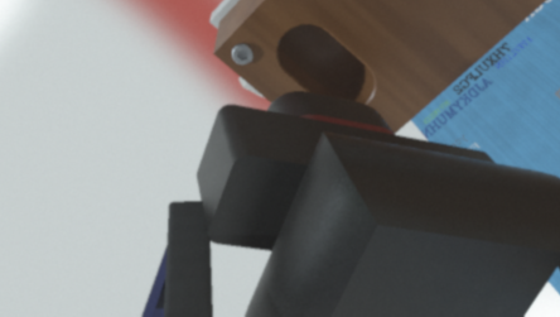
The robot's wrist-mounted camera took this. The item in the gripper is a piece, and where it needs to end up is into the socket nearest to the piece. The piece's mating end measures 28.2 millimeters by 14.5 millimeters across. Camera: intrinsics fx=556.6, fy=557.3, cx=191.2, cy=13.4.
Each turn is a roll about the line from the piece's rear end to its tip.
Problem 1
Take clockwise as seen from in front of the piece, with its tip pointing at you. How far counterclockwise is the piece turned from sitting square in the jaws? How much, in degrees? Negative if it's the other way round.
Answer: 17
